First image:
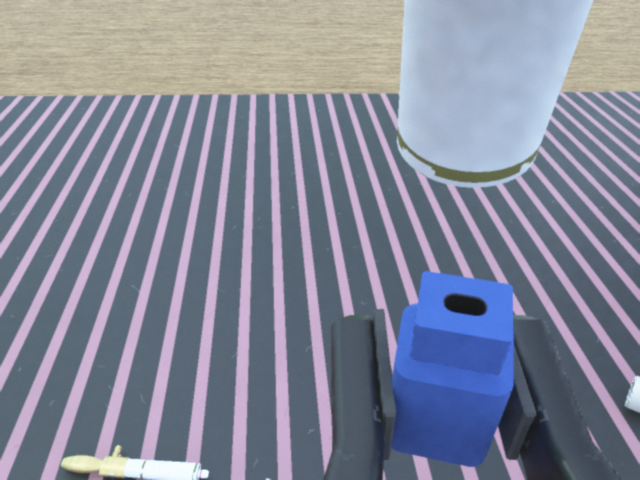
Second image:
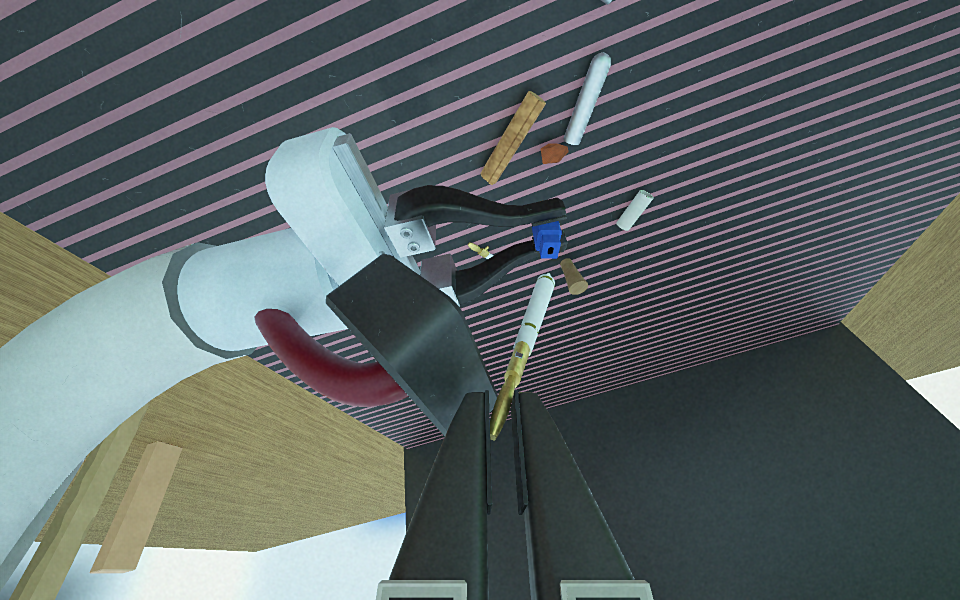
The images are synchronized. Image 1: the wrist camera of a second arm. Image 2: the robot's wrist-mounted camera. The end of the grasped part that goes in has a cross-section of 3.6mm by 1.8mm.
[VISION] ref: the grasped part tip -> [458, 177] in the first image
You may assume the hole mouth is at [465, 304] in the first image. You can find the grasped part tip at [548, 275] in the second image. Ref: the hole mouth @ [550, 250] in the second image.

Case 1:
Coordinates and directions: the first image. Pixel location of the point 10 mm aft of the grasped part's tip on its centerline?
[476, 87]
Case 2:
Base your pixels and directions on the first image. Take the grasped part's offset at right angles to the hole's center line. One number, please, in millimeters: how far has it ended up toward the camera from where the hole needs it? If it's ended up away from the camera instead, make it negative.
+4.4 mm
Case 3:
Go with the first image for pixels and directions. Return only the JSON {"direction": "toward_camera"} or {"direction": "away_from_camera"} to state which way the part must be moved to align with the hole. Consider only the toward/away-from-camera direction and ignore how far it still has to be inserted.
{"direction": "away_from_camera"}
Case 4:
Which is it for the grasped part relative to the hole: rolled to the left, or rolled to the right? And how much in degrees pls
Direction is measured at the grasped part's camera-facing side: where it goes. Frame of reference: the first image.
0°
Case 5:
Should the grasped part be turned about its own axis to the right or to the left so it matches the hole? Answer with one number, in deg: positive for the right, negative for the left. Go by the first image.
0
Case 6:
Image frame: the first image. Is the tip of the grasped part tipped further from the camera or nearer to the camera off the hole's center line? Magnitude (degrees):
further, 21°
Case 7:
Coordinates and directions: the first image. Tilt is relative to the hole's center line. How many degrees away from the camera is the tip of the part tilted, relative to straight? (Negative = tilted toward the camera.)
21°
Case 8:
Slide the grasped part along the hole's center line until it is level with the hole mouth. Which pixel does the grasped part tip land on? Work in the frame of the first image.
[429, 331]
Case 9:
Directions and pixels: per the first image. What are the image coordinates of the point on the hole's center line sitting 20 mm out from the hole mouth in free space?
[506, 133]
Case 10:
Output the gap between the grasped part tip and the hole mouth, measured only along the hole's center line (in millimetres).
18.4 mm
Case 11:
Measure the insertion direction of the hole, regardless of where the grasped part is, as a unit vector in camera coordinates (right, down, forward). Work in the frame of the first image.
[0.01, 0.73, 0.69]
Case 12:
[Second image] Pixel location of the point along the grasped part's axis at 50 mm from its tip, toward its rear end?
[510, 382]
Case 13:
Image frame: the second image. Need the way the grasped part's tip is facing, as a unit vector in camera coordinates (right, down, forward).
[0.36, -0.69, 0.62]
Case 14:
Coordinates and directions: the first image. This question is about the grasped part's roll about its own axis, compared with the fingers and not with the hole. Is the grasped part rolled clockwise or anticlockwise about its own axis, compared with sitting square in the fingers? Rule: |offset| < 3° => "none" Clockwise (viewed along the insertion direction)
none
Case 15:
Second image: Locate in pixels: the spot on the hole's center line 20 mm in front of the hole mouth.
[557, 283]
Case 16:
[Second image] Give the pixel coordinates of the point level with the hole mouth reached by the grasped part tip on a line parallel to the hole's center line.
[542, 245]
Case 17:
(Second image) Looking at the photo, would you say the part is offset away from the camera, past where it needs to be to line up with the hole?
No
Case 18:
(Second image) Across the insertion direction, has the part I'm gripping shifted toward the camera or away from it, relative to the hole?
It has shifted toward the camera.
